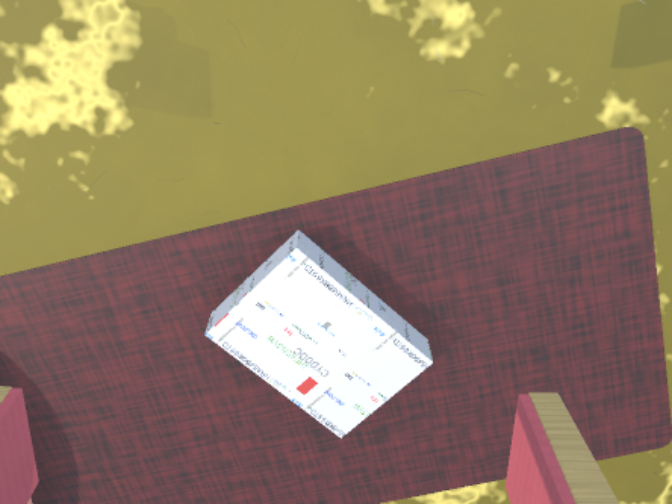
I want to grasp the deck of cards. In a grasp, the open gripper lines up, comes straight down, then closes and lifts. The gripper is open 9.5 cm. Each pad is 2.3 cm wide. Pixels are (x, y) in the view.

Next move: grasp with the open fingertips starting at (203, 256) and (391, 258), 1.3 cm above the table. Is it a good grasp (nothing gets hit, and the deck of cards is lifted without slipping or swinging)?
No
